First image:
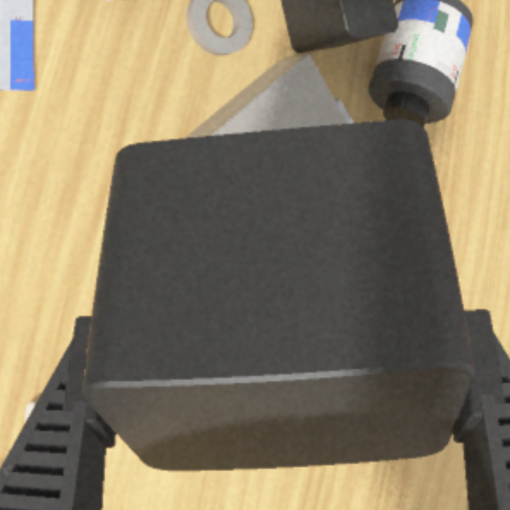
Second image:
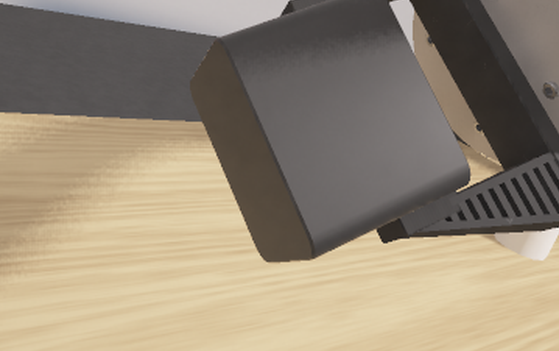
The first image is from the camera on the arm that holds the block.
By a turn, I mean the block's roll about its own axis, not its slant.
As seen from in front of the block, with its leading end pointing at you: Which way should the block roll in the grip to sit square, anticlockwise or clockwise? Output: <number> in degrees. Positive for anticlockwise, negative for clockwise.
+4.9
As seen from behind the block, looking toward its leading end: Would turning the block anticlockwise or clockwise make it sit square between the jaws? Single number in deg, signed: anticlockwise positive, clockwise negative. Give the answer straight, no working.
-4.9
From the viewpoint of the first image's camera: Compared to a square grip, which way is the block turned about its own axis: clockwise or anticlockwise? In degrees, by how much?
4.9° anticlockwise
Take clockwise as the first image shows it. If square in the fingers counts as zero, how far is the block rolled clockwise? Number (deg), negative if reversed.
-4.9
